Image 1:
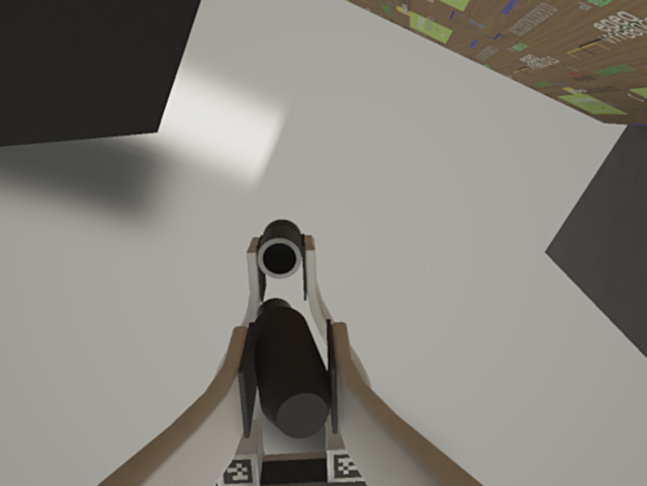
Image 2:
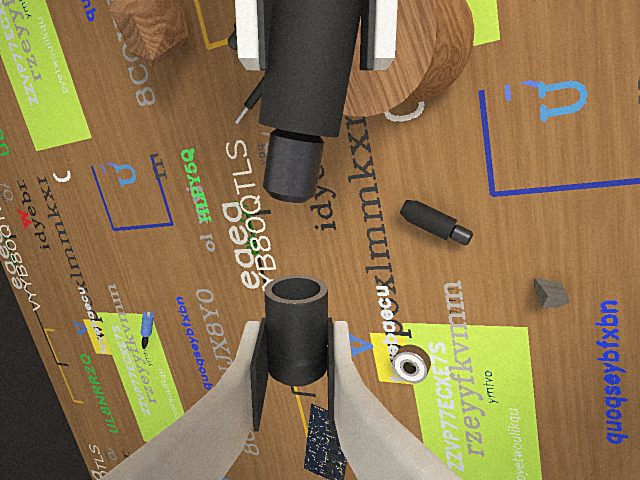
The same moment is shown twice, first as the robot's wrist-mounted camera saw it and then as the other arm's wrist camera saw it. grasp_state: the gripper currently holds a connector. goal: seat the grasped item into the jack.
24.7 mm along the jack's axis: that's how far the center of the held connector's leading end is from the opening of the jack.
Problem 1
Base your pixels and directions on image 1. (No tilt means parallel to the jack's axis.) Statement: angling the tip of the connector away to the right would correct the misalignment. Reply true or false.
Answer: true
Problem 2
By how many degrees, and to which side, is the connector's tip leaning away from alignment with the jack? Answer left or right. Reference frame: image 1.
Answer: 9 degrees, left
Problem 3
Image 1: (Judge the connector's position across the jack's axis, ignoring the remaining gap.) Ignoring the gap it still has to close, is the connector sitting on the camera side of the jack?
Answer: No
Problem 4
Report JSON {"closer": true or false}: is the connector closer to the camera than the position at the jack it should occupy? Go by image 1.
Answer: {"closer": false}
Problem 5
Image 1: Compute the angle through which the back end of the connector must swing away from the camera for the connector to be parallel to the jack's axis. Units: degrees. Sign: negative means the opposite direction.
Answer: 5
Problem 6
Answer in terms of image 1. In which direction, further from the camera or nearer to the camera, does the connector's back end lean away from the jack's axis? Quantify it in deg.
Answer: 5° nearer
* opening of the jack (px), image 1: (279, 258)
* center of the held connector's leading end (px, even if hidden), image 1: (274, 312)
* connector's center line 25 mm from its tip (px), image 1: (285, 352)
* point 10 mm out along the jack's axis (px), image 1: (278, 270)
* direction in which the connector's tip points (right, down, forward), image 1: [-0.21, -0.27, 0.94]
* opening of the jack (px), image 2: (296, 288)
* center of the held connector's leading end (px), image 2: (287, 197)
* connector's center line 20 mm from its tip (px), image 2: (303, 98)
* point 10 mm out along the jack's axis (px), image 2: (295, 249)
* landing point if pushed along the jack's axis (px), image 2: (290, 303)
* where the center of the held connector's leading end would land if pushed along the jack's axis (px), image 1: (278, 279)
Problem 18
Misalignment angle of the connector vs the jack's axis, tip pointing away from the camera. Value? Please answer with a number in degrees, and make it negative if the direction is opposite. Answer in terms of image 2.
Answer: -3
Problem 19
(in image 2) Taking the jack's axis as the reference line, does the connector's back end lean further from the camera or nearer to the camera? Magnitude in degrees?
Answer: 3° further
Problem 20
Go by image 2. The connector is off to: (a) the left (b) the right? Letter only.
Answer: a
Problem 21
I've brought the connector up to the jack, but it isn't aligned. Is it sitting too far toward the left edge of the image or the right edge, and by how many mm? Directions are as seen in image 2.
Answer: The left edge, 1 mm
